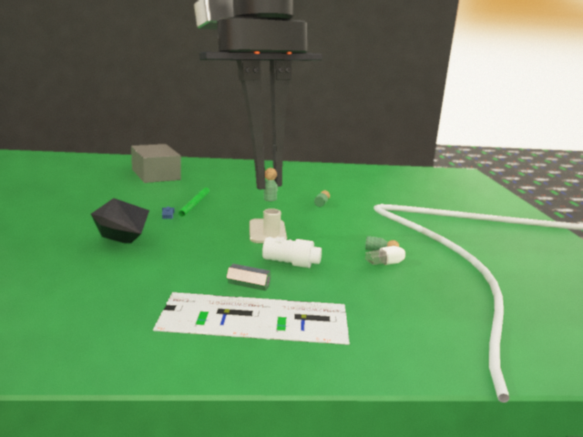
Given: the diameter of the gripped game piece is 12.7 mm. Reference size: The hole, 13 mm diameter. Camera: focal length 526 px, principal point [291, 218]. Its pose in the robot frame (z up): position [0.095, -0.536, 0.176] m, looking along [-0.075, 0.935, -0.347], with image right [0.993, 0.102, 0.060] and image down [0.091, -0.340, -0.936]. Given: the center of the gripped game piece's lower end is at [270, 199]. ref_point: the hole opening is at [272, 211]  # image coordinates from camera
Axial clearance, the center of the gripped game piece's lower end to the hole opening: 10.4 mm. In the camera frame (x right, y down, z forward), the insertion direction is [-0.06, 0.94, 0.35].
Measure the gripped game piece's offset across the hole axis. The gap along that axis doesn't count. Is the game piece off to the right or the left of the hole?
It's off to the left.
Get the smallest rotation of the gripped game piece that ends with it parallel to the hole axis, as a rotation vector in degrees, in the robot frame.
[-1, 2, 0]
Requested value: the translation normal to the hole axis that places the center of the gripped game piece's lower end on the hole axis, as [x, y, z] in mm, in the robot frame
[3.1, -4.2, 0.0]
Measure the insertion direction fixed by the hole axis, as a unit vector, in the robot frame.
[0.00, 0.00, -1.00]
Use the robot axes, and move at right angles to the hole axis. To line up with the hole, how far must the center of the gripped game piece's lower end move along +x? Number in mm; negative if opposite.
3.1
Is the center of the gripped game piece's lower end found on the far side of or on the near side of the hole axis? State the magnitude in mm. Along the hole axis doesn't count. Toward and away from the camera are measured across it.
Can't tell exactly from this view: probably between 3.0 mm to the far side and 15.0 mm to the far side. I'd look again from closer, or from another side.
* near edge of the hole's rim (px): [272, 213]
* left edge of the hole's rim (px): [265, 211]
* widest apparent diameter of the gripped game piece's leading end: 12 px
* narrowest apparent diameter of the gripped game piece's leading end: 4 px
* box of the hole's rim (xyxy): [265, 209, 279, 213]
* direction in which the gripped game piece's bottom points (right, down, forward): [-0.02, 0.93, 0.36]
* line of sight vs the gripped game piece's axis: 71°
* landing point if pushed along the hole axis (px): [269, 209]
